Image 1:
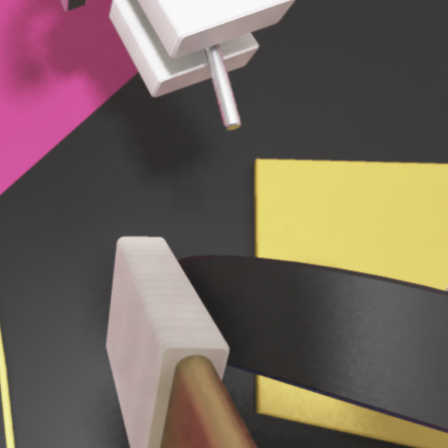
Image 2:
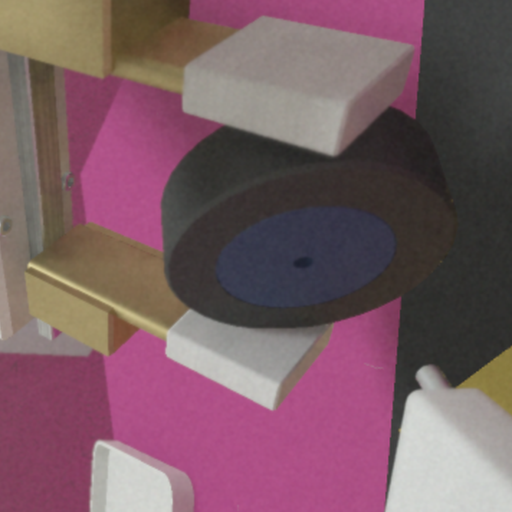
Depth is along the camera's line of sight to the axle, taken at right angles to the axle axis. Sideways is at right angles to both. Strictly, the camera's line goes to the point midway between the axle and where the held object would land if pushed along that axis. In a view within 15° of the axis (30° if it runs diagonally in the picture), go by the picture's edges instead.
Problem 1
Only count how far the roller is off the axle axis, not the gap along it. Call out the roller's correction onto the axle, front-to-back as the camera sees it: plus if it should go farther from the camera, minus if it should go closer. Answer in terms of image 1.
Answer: +3 mm

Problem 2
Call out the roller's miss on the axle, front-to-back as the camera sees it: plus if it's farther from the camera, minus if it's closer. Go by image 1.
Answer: -3 mm

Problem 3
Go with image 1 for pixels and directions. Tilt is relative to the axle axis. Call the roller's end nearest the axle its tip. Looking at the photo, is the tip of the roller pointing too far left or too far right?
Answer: It's pointing too far right.

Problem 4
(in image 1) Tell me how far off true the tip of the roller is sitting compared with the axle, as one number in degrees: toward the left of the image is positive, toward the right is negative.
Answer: -20°

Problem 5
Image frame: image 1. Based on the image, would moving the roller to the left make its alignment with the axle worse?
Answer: No

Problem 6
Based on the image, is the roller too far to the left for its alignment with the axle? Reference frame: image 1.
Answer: No

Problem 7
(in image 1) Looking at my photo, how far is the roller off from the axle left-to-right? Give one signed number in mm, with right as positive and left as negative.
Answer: +7 mm
